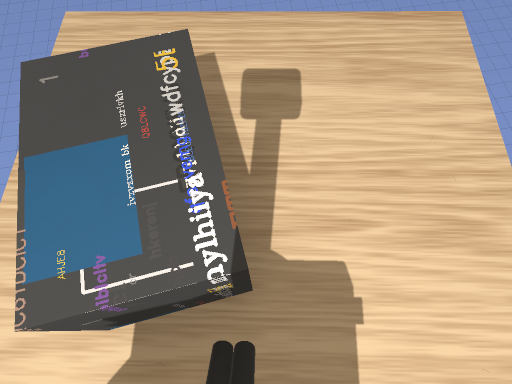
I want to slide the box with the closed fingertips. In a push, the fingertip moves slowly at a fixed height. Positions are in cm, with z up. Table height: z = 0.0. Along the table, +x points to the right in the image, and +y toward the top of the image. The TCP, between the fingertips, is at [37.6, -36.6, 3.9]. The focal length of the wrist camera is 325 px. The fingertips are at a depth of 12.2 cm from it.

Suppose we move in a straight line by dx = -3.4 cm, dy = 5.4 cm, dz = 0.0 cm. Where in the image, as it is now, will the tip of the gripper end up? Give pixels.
[160, 215]

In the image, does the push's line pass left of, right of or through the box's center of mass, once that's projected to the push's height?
Through it

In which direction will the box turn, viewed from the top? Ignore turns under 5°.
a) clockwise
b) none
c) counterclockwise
b

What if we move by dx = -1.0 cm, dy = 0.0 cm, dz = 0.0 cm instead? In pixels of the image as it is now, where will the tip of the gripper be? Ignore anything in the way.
[206, 351]

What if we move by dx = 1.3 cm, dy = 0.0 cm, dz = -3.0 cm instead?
[266, 347]
